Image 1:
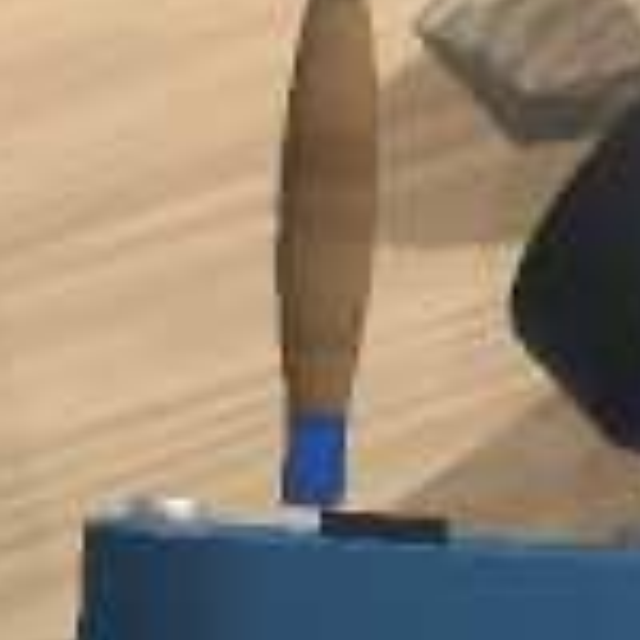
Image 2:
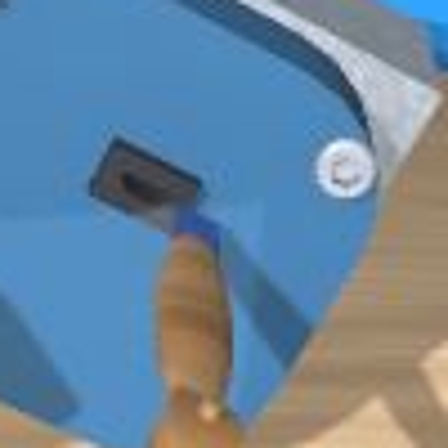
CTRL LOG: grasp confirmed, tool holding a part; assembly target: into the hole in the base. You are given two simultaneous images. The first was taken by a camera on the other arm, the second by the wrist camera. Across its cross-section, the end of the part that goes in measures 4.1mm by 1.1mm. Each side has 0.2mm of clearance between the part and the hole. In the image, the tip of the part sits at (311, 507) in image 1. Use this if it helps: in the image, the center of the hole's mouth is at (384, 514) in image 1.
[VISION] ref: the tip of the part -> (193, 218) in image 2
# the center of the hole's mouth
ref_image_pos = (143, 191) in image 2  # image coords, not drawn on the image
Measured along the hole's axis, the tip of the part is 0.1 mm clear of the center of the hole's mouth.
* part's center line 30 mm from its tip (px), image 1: (335, 56)
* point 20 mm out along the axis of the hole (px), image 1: (399, 212)
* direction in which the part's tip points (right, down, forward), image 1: [-0.06, 1.00, -0.07]
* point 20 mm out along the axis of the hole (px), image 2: (139, 292)
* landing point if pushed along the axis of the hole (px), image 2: (193, 217)
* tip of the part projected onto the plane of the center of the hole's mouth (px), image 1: (311, 510)
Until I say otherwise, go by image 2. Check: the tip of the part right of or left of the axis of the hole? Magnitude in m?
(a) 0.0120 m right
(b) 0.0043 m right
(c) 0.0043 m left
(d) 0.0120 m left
b
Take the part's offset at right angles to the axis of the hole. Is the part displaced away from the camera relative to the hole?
Yes
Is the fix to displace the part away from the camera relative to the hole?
No
